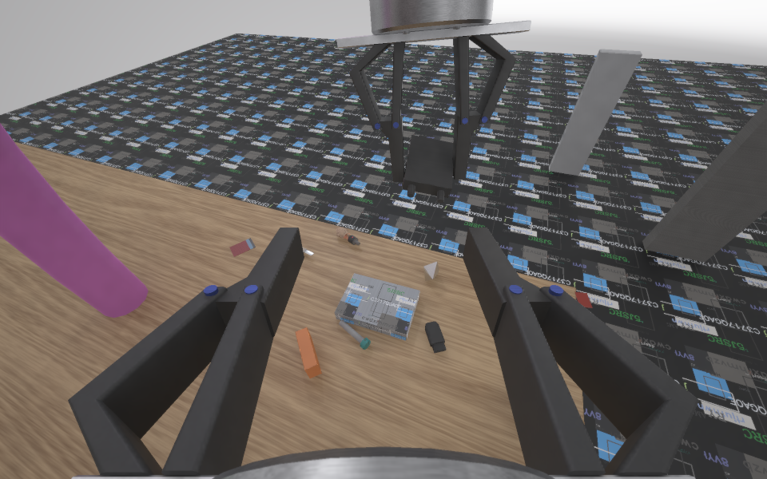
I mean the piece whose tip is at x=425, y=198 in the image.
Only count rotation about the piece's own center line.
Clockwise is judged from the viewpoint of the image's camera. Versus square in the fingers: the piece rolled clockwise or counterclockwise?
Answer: Clockwise
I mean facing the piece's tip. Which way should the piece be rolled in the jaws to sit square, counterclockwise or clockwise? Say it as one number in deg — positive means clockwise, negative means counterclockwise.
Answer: -11
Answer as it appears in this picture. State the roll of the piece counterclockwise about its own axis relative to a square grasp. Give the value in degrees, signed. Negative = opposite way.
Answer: -11
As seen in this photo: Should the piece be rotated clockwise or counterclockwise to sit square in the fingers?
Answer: Counterclockwise
